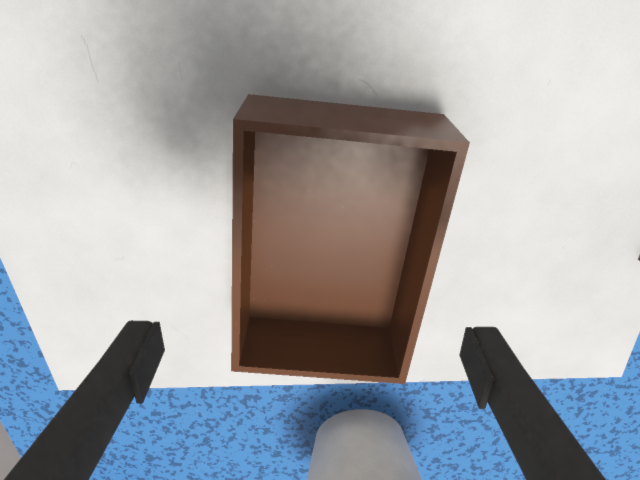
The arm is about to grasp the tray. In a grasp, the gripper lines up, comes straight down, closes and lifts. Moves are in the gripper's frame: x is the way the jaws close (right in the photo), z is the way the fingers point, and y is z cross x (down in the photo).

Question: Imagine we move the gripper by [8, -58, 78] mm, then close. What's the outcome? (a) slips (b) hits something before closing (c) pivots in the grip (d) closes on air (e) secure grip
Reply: a

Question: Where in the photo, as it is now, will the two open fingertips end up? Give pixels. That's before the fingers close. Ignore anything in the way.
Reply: [220, 97] and [455, 102]
